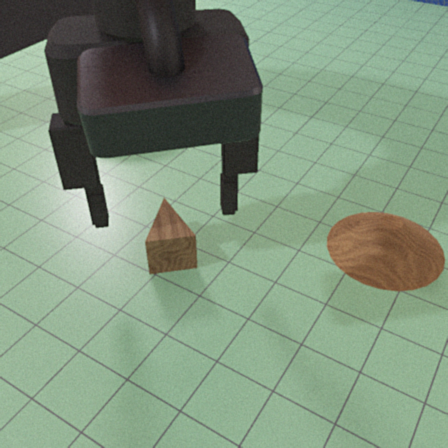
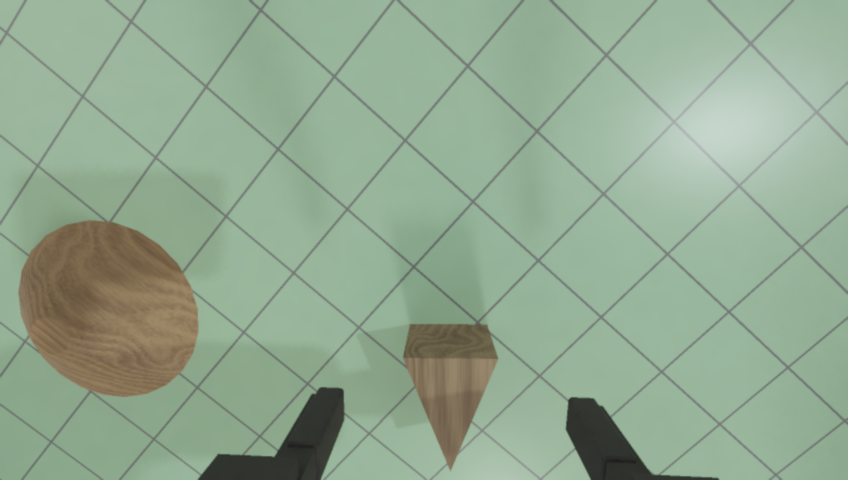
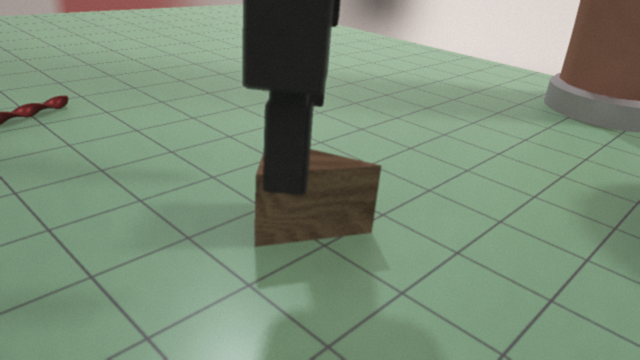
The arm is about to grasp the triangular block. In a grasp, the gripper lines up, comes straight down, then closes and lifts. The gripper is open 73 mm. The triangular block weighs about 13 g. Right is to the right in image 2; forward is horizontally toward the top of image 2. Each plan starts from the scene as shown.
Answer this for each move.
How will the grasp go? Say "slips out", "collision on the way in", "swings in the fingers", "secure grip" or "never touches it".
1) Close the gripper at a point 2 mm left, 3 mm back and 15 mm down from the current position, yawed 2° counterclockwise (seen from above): secure grip
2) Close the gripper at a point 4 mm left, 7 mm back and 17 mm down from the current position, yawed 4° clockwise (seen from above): secure grip
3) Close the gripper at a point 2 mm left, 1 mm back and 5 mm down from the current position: never touches it
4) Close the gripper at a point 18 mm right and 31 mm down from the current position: secure grip
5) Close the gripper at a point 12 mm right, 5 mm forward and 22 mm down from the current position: secure grip
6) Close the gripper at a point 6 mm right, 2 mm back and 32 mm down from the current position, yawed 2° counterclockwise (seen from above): secure grip
